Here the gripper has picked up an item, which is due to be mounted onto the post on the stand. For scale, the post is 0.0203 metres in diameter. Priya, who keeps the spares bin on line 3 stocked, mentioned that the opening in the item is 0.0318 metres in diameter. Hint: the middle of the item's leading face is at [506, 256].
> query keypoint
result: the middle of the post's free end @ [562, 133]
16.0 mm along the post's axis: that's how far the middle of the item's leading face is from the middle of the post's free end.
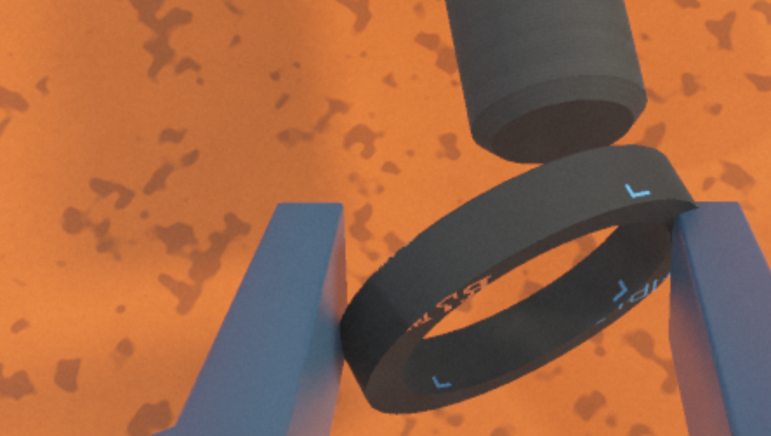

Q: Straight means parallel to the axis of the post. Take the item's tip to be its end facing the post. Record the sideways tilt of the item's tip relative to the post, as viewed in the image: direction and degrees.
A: Left, 18°

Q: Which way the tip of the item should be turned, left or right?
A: It should be turned to the right.

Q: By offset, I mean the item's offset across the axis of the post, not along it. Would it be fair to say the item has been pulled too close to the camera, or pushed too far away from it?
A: pulled

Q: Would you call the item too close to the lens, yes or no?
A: Yes

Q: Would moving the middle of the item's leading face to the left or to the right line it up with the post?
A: Right

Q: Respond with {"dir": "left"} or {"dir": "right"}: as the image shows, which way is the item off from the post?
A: {"dir": "left"}

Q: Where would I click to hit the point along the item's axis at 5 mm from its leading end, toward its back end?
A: [528, 296]

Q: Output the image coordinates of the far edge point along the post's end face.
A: [567, 160]

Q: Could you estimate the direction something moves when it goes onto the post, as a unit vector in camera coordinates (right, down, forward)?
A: [-0.18, -0.91, 0.37]

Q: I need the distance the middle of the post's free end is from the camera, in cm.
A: 19.2 cm

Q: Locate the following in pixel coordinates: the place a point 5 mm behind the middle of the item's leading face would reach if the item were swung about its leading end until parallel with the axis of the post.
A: [514, 301]

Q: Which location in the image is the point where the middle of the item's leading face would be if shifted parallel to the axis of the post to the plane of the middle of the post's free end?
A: [478, 120]

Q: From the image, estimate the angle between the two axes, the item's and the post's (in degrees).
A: 18
